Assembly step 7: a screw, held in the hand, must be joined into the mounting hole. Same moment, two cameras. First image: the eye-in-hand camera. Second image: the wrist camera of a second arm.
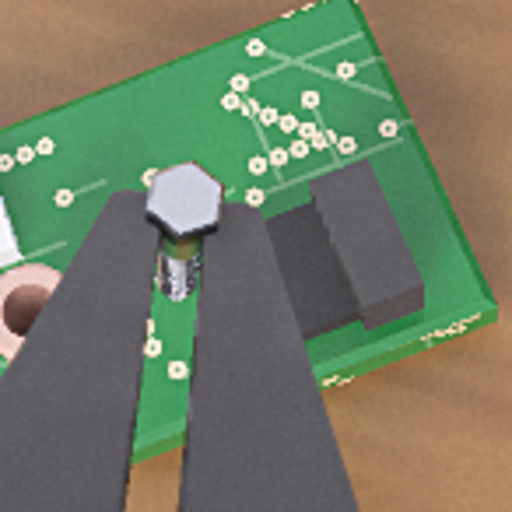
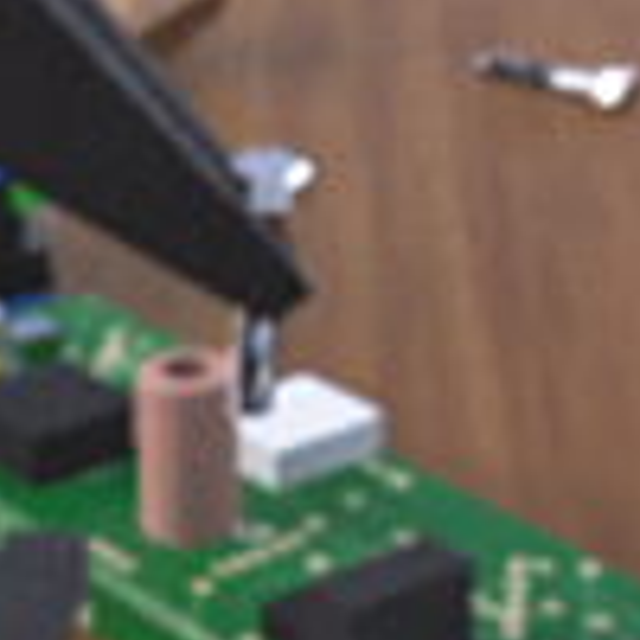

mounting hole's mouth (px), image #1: [29, 310]
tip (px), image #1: [176, 281]
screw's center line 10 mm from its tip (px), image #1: [181, 239]
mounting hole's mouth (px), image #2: [187, 368]
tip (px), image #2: [252, 408]
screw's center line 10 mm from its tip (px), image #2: [260, 281]
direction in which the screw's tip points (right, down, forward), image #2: [-0.09, 0.83, 0.55]
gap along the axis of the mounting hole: 1.5 mm
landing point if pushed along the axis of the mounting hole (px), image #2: [253, 428]
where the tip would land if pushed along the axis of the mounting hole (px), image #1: [179, 286]
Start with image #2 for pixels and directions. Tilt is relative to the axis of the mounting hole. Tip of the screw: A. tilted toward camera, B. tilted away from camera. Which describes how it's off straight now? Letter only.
B
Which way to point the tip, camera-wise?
Toward the camera.
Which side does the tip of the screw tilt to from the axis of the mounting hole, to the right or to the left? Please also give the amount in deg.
4° left
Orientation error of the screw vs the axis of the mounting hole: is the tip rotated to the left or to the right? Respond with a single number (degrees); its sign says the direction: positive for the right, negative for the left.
-4
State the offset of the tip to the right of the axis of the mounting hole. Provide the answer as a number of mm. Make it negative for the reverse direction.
4.5
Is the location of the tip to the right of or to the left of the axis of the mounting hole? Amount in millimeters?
4.5 mm right
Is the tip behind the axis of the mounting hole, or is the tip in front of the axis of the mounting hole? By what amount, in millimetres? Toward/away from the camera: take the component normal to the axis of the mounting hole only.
10.3 mm in front
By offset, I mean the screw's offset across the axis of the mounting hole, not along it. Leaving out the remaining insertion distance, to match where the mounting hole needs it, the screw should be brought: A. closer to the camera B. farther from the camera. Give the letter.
B
